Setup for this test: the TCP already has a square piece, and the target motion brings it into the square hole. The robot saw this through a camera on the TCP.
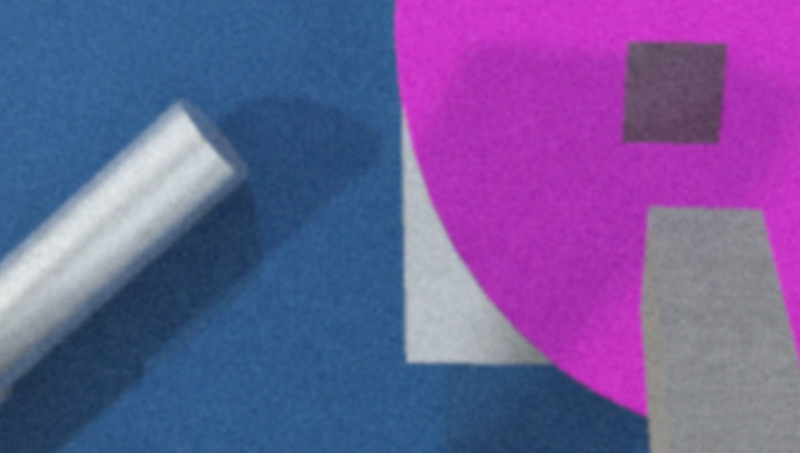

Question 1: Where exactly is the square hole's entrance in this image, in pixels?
[674, 95]
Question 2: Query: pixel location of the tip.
[699, 258]
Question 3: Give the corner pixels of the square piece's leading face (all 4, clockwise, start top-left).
[648, 205], [761, 208], [747, 309], [640, 306]
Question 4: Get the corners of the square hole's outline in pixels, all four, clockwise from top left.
[627, 41], [729, 42], [720, 147], [621, 145]
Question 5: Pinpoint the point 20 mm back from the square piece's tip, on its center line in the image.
[711, 338]
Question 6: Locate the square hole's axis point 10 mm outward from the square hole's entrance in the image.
[683, 109]
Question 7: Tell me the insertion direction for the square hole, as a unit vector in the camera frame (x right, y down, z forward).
[0.01, -0.48, 0.88]
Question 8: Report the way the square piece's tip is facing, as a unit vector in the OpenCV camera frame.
[0.06, -0.61, 0.79]
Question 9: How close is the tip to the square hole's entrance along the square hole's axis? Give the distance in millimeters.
Hard to tell when looking along the axis: roughly 26 to 47 mm. A side view would settle it.
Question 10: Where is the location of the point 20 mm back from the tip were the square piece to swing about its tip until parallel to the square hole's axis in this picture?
[722, 311]
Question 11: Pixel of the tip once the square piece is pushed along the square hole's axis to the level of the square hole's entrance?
[672, 197]
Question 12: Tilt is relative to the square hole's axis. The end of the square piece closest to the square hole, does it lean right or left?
It leans right.
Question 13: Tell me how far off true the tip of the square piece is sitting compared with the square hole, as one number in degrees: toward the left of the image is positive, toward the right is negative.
-3°
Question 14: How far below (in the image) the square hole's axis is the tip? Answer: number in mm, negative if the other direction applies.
+13.9
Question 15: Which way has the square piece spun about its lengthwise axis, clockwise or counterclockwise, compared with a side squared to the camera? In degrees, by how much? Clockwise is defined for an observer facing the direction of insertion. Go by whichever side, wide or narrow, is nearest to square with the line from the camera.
14° clockwise
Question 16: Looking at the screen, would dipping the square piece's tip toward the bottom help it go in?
Yes
